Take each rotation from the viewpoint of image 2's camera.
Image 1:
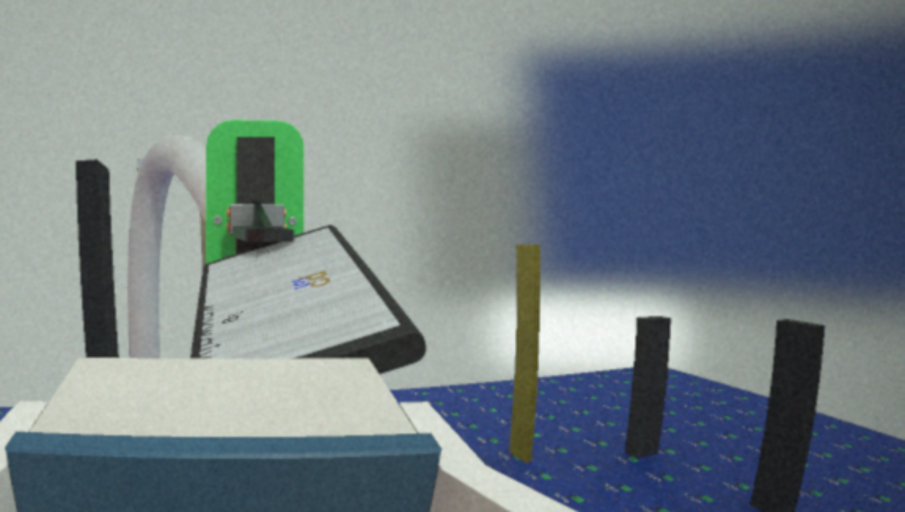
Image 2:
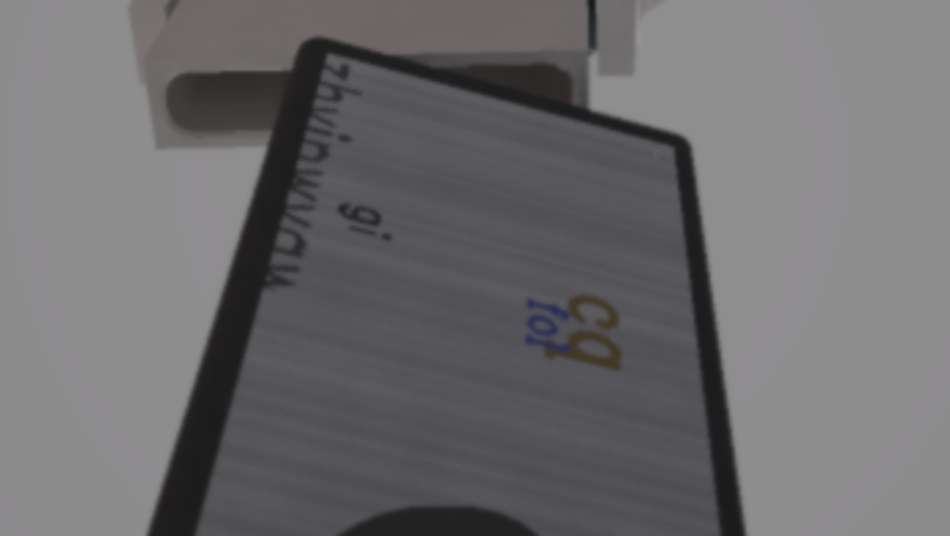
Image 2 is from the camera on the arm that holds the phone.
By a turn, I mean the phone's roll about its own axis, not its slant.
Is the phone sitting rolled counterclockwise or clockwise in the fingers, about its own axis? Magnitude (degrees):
clockwise, 19°
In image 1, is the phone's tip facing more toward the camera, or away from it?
toward
